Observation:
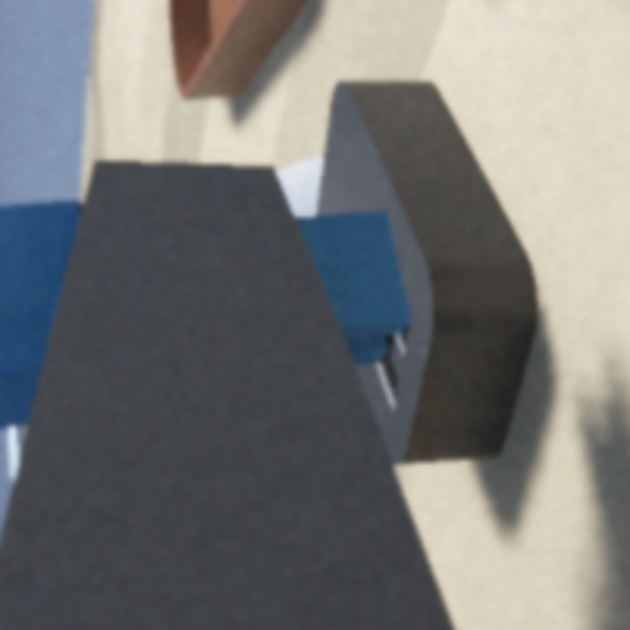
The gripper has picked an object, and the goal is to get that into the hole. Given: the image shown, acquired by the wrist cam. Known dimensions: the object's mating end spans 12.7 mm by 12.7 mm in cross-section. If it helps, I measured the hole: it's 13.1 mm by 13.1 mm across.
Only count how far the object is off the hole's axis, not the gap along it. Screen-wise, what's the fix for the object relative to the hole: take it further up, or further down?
Take it further down on the screen.

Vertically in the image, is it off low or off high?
High

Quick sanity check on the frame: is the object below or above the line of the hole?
Above

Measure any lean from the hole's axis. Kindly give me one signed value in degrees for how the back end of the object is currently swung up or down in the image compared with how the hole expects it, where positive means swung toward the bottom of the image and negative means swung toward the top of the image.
+3°

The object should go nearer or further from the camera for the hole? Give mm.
Further, 27 mm.

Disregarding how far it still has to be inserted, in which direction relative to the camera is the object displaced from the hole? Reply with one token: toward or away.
toward

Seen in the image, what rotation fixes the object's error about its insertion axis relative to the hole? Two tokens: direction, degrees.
anticlockwise 29

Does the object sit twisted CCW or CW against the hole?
It sits twisted 29° CW.

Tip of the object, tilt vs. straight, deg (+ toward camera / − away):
-3°

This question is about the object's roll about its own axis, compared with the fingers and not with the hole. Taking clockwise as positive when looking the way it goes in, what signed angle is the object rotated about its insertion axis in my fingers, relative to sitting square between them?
29°

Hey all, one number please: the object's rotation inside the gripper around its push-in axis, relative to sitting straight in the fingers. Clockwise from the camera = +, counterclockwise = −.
29°
